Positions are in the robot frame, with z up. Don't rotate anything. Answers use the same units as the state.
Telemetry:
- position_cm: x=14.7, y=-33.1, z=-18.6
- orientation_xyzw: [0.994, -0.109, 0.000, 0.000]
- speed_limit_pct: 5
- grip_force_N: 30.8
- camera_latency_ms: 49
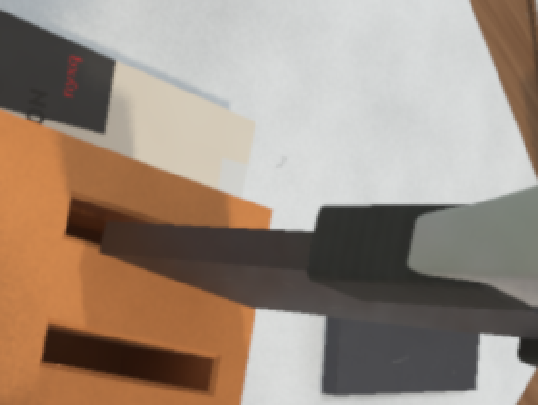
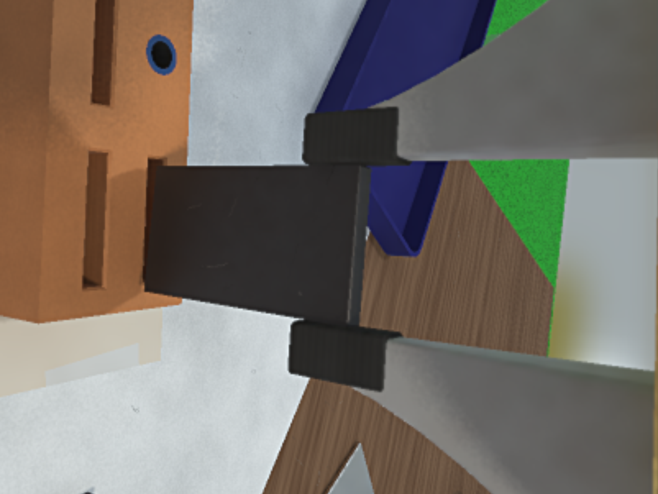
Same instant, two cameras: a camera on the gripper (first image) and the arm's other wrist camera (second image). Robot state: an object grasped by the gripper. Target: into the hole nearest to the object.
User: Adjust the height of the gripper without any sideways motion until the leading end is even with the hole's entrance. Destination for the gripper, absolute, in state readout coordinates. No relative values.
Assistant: x=14.7, y=-33.1, z=-19.0
